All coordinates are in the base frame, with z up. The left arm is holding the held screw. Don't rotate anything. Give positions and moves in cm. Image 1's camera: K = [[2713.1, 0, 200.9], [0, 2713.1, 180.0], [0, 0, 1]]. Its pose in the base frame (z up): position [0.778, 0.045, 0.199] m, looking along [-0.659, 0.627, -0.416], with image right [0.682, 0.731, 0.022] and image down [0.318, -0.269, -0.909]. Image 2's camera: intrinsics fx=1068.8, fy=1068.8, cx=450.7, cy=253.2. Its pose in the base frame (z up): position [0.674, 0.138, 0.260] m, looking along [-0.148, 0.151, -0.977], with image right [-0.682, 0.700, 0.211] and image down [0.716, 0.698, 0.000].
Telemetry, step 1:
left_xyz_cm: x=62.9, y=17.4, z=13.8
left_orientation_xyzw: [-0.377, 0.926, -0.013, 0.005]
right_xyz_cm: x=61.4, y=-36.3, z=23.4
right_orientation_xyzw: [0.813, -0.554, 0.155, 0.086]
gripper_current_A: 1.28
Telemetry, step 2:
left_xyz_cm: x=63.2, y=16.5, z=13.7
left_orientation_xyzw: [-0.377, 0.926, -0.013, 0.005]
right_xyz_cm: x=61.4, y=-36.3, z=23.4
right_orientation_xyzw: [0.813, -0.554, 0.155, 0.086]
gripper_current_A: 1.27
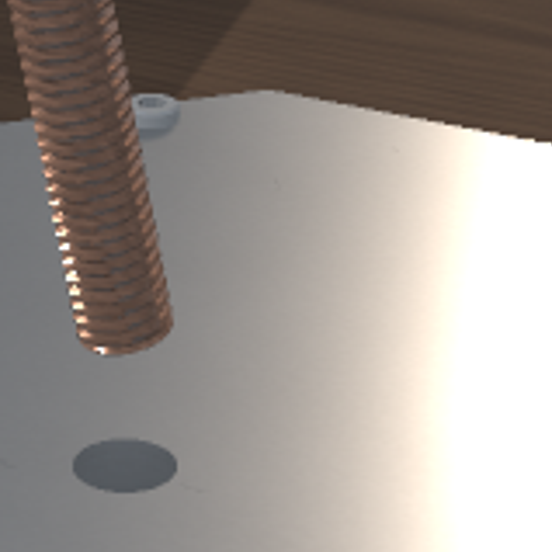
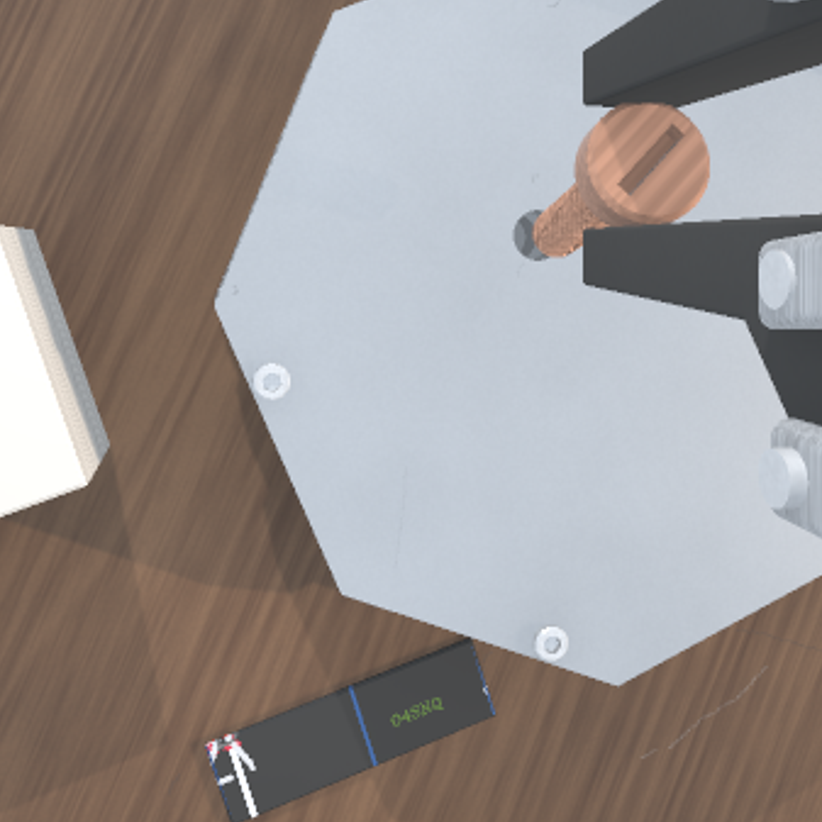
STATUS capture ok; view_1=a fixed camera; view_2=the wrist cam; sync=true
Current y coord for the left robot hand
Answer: 16.5 cm
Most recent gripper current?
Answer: 1.27 A
